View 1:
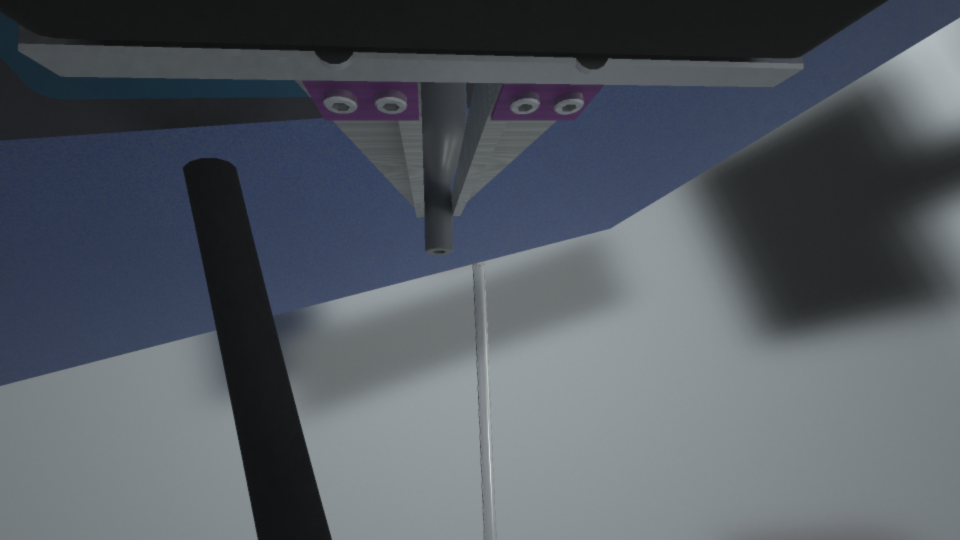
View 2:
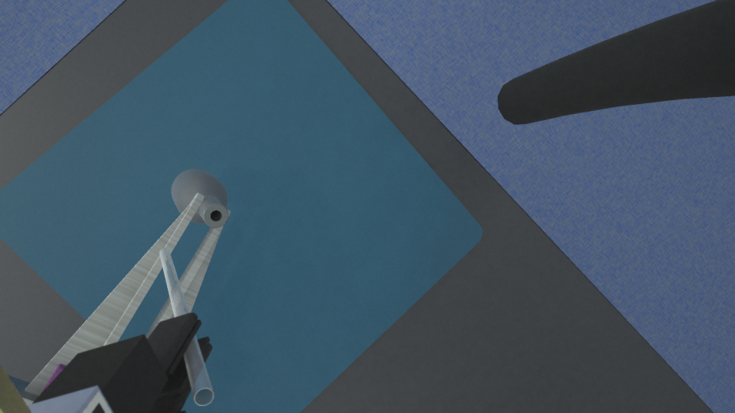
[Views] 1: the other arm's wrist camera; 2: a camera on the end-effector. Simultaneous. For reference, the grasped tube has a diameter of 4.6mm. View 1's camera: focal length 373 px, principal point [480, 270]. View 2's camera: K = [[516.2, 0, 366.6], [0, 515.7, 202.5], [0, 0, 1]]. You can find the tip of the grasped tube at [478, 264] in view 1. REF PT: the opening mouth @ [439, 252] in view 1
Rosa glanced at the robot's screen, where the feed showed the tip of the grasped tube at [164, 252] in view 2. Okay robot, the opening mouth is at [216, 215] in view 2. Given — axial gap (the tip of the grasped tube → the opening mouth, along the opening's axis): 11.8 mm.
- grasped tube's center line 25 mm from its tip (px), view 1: [481, 331]
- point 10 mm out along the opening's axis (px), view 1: [439, 273]
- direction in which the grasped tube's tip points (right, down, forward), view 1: [-0.04, -0.98, 0.19]
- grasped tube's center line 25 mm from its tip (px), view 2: [168, 266]
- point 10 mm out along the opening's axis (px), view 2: [219, 219]
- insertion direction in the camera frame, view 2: [-0.41, -0.16, 0.90]
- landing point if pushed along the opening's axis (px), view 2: [163, 247]
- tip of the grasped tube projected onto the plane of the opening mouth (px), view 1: [477, 235]
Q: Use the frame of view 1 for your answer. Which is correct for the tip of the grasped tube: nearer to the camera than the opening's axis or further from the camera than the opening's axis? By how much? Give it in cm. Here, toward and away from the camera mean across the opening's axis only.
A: nearer, 2.5 cm
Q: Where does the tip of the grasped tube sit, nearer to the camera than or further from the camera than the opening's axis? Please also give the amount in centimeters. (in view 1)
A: nearer, 2.5 cm
